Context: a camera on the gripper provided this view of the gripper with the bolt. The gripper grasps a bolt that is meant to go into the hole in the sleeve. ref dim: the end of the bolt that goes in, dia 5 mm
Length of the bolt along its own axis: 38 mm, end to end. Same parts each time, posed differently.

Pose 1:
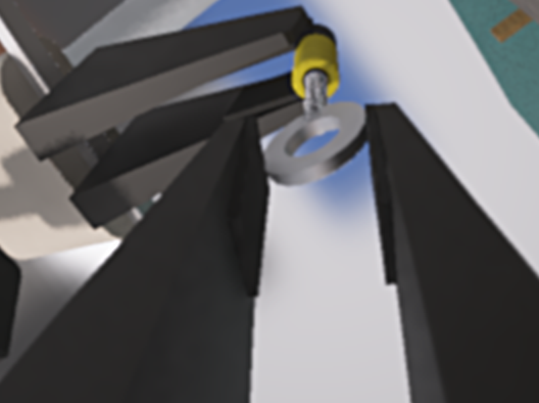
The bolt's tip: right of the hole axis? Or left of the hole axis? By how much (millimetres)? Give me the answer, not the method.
0.0 mm
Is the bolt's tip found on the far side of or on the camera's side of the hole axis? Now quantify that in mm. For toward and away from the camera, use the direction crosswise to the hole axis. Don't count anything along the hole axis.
0.0 mm
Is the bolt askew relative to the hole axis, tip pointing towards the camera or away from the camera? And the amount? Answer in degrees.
0 degrees
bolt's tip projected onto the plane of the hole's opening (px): [316, 80]

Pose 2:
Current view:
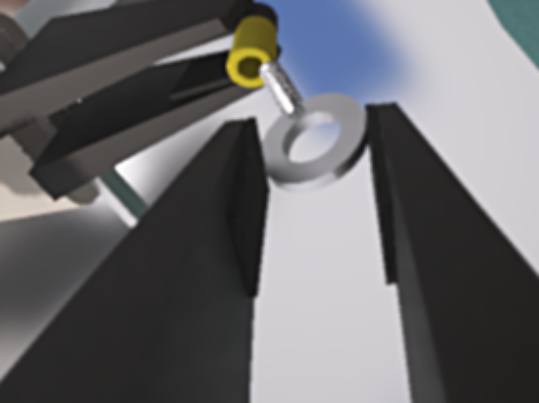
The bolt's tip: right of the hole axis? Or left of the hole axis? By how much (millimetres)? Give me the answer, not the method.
right, 4.3 mm
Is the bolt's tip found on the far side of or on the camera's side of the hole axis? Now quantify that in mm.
camera's side, 1.6 mm
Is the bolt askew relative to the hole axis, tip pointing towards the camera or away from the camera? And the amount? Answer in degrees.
away, 4 degrees
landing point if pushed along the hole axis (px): [271, 63]

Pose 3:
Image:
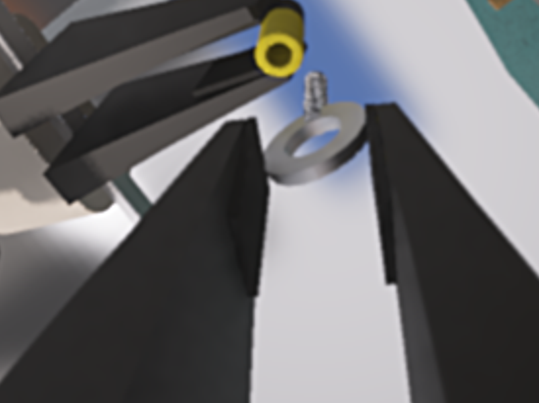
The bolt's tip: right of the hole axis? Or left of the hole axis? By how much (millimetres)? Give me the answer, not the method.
right, 8.3 mm
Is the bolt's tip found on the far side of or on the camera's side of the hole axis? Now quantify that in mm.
far side, 5.3 mm
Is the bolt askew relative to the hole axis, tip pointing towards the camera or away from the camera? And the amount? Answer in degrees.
away, 3 degrees
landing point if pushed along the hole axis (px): [316, 78]

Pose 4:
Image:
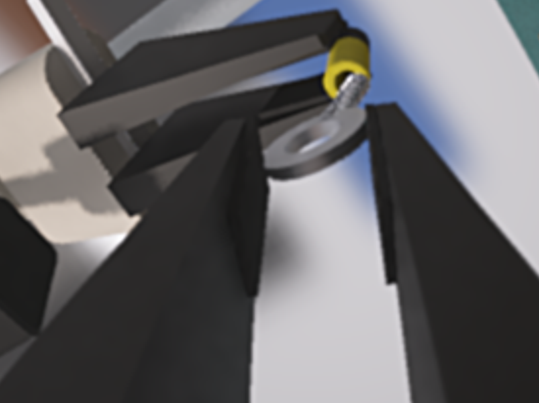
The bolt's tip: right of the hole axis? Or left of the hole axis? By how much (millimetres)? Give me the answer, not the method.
right, 2.9 mm
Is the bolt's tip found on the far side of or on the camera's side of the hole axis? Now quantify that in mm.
camera's side, 2.7 mm
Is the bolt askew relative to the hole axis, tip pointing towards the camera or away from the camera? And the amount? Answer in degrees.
towards, 1 degree
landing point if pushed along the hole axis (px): [360, 72]

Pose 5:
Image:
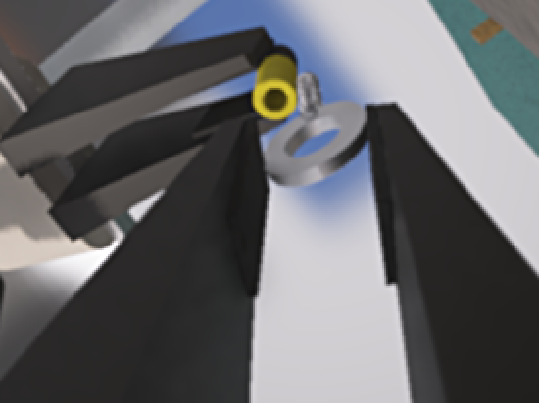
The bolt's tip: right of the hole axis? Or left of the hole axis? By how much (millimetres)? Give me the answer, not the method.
right, 7.3 mm
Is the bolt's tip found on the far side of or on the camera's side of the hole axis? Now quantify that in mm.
camera's side, 7.0 mm
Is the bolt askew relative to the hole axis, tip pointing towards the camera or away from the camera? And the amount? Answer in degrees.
0 degrees
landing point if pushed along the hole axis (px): [307, 72]

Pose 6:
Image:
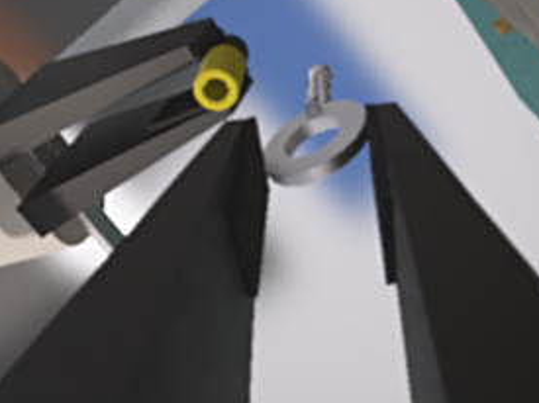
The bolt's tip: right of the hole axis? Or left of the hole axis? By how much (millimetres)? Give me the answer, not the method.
right, 22.5 mm
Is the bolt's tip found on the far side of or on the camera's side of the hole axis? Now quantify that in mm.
camera's side, 9.7 mm
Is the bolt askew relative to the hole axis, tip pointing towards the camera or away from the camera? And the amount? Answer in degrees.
towards, 4 degrees
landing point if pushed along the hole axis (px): [320, 69]

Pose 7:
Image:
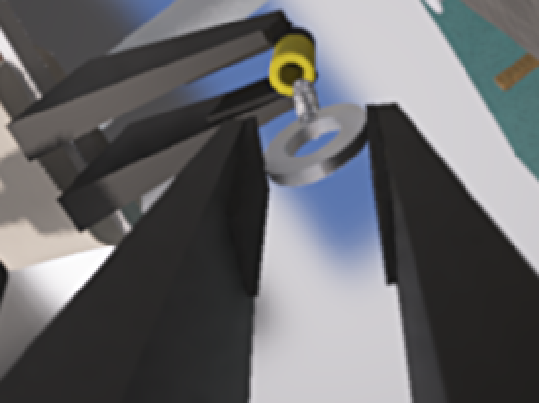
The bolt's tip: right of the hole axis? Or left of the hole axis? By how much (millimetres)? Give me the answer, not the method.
right, 3.1 mm
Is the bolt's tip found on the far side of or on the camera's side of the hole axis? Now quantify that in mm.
far side, 1.4 mm
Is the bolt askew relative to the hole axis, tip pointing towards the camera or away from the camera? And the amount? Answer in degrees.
0 degrees
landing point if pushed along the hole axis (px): [304, 81]

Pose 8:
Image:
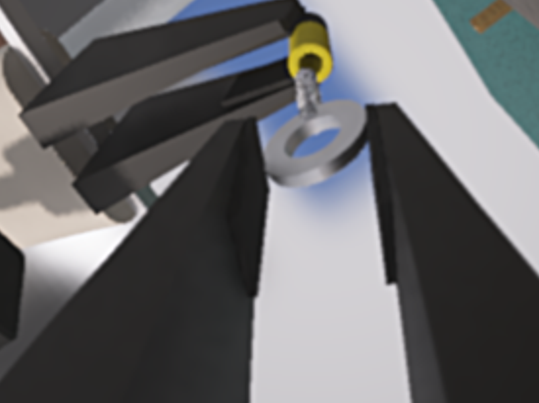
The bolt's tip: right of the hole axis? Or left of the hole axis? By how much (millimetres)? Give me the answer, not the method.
left, 1.4 mm
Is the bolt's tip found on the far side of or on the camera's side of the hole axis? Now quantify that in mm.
camera's side, 1.0 mm
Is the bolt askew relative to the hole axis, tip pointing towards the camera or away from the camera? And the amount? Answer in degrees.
towards, 1 degree
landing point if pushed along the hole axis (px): [305, 60]
